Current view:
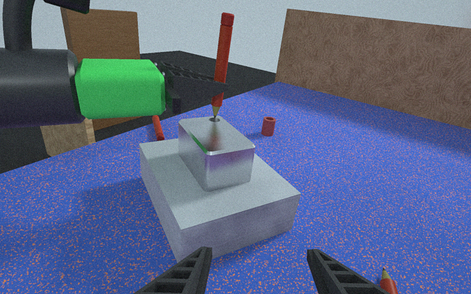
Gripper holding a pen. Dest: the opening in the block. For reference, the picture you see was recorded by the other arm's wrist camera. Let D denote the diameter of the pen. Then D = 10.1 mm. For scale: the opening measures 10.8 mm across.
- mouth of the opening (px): x=214, y=119
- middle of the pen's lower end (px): x=214, y=118
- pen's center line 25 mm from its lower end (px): x=217, y=92
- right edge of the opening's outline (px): x=220, y=120
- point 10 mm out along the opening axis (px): x=215, y=109
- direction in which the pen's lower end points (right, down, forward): [-0.16, 0.86, 0.48]
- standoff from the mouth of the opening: 1.4 mm
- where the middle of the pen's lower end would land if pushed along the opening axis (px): x=214, y=119
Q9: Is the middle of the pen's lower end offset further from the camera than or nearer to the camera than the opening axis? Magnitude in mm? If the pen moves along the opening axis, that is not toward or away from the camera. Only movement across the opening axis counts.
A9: Hard to tell from this view: somewhere between 2.0 mm nearer and 10.0 mm further. A closer look or another angle would help.
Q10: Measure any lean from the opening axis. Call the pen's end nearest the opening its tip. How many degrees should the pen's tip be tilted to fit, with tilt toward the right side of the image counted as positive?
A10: 3°
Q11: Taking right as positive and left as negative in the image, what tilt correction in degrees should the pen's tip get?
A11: 3°
